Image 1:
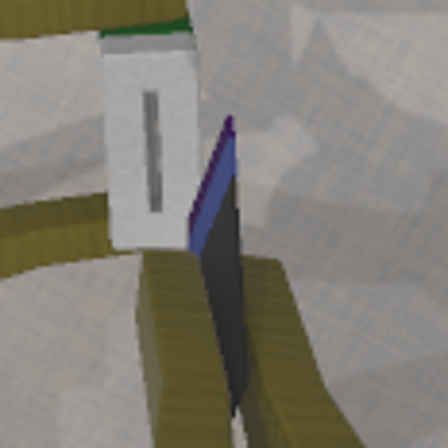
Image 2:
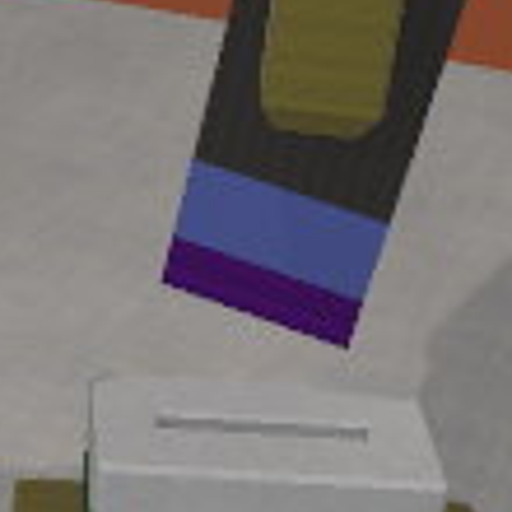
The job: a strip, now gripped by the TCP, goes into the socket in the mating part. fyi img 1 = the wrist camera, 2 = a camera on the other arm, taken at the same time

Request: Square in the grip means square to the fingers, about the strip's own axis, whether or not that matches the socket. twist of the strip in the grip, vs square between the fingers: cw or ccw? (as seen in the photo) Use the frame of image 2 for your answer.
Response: cw

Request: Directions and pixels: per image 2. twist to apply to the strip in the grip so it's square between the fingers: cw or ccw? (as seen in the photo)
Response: ccw

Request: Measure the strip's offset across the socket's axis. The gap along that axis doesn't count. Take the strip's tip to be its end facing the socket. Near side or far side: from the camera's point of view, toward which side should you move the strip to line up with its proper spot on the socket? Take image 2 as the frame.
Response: Near side

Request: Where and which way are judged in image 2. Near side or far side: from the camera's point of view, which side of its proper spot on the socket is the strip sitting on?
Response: Far side

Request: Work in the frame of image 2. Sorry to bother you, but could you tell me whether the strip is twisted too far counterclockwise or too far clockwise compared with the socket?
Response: Clockwise

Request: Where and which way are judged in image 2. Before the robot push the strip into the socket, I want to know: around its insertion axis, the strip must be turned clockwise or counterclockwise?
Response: Counterclockwise

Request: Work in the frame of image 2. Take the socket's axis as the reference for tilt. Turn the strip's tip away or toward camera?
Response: toward

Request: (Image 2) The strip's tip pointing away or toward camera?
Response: away

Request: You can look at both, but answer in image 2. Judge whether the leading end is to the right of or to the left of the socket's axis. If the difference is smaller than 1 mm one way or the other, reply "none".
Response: left
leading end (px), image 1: [209, 169]
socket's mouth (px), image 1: [154, 154]
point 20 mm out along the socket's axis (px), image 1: [166, 262]
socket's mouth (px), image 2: [264, 425]
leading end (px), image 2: [253, 313]
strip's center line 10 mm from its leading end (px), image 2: [290, 189]
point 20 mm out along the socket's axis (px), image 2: [308, 151]
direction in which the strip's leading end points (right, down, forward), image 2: [-0.15, 0.86, 0.49]
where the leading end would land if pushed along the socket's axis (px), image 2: [244, 374]
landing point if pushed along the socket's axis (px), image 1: [205, 145]
